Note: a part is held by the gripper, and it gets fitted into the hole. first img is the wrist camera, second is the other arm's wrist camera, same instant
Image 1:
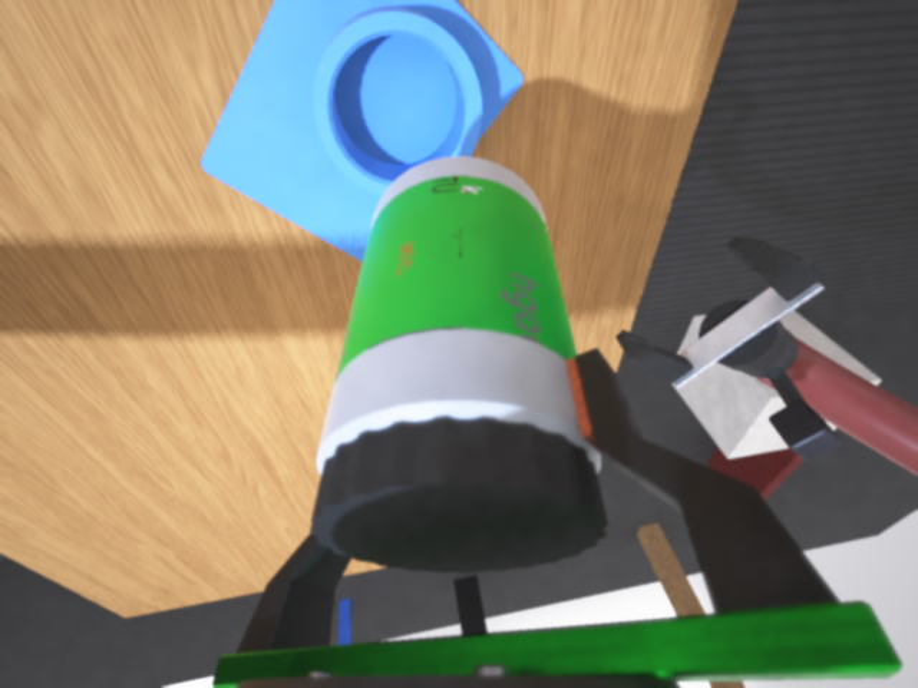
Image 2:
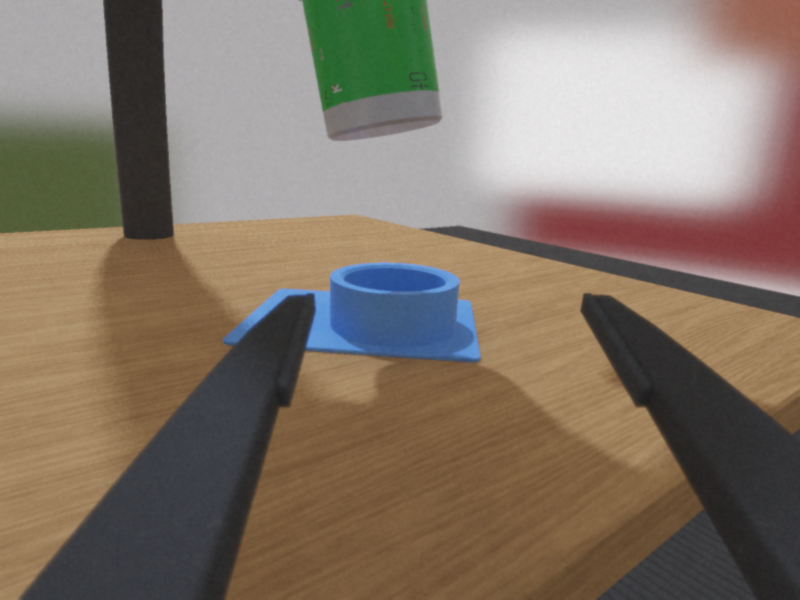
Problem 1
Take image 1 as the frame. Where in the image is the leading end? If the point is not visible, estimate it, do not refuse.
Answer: [459, 237]

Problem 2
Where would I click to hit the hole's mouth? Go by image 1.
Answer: [400, 117]

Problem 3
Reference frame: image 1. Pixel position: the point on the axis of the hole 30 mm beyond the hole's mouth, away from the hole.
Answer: [405, 135]

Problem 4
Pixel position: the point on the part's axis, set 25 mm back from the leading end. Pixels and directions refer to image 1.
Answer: [459, 281]

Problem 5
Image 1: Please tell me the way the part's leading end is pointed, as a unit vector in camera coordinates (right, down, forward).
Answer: [0.00, -0.76, 0.65]

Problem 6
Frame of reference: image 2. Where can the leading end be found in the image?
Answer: [385, 131]

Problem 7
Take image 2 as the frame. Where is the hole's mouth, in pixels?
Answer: [395, 276]

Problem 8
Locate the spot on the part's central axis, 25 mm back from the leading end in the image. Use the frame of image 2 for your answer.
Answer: [378, 84]

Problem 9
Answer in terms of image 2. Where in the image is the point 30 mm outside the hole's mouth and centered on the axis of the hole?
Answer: [396, 230]

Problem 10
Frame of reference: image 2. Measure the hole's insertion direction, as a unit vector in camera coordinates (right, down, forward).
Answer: [-0.04, 0.96, 0.28]

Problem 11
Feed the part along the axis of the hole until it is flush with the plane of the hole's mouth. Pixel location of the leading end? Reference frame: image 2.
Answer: [380, 285]

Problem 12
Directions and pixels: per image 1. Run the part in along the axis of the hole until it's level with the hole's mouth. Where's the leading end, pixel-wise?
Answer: [430, 159]

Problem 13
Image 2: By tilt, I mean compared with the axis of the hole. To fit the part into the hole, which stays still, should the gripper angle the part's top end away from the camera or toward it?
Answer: Angle the top end 4 degrees toward the camera.

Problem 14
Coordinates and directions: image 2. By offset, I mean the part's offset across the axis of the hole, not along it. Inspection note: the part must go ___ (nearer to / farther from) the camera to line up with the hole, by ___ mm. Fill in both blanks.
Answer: Farther from, 23.5 mm

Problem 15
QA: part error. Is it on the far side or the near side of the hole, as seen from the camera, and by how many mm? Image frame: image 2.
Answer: Near side, 23.5 mm

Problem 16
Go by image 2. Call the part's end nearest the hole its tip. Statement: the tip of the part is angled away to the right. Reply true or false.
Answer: true
